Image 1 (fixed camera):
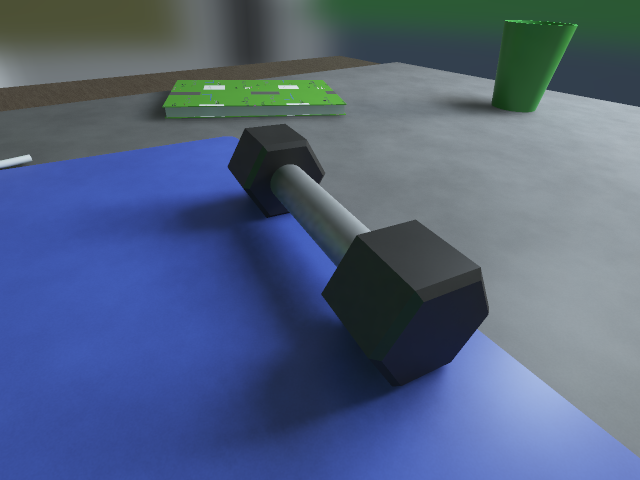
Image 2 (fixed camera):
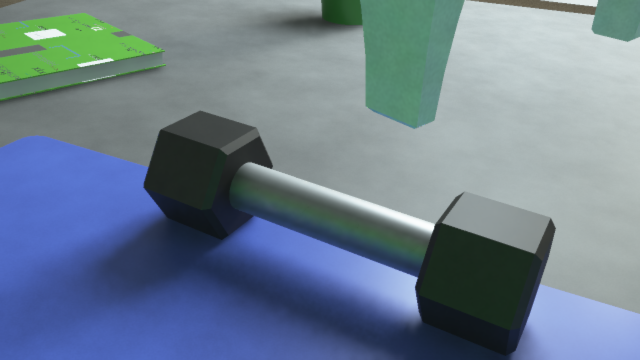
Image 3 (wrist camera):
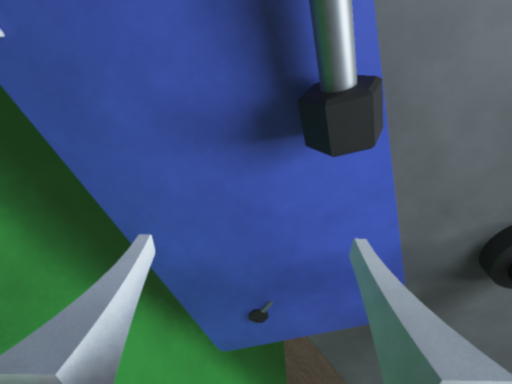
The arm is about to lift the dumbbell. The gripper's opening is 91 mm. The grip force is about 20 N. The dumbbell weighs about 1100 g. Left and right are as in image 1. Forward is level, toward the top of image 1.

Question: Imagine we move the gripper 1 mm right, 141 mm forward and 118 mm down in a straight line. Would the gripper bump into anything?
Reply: No.
